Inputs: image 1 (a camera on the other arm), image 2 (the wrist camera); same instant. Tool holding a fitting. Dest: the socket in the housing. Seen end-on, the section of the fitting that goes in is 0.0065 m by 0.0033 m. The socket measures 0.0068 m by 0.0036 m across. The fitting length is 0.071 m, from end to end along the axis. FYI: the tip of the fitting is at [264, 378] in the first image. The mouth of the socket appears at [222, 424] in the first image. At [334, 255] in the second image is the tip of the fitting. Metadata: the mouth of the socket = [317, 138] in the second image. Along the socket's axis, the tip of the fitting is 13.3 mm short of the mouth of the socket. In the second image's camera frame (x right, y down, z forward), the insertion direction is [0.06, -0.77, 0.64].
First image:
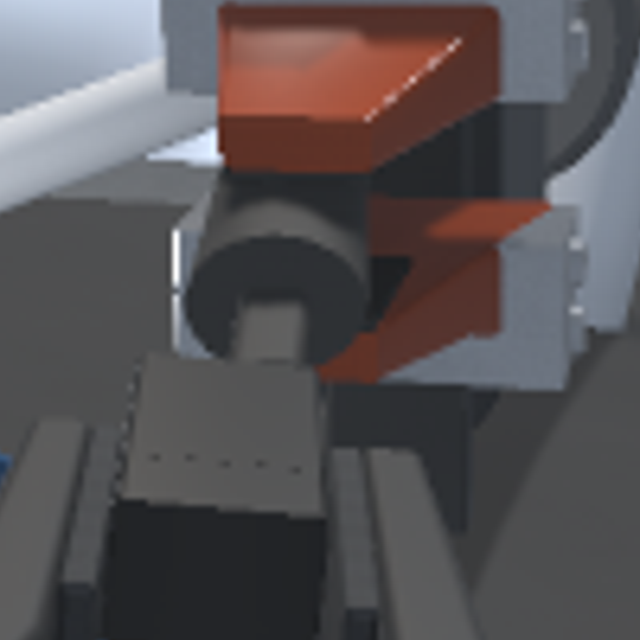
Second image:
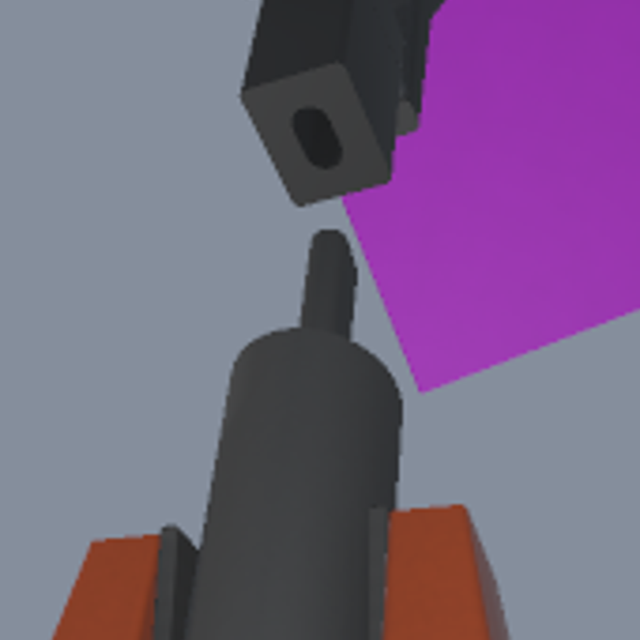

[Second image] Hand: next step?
Tilt the fitting's rear end 4° towards the camera, pivoting on its tip. Turn it 8° counterclockwise, as seen from its rear end. Shift the fitting 3 mm left and 2 mm towards the camera. Then push it straight in.
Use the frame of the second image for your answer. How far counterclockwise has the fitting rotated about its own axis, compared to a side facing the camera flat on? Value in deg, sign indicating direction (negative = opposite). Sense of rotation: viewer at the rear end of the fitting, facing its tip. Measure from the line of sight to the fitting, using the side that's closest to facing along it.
+20
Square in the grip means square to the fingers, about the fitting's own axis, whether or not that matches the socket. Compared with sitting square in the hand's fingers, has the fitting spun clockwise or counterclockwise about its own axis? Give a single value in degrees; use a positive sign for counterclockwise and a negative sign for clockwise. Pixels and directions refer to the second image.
0
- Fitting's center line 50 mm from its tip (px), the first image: [291, 191]
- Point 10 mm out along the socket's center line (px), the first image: [224, 372]
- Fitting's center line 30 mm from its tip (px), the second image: [299, 544]
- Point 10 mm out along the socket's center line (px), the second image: [307, 206]
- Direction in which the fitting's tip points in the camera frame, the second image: [0.07, -0.81, 0.59]
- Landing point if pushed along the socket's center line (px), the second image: [346, 162]
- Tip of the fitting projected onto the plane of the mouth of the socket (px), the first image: [264, 447]
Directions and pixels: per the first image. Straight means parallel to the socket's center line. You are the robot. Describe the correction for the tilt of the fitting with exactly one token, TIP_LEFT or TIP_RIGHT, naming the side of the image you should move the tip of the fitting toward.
TIP_RIGHT
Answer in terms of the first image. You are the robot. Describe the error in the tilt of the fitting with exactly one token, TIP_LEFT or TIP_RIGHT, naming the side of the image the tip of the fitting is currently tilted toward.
TIP_LEFT
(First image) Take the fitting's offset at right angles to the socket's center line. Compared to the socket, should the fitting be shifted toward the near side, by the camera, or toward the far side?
Toward the near side, 2 mm.
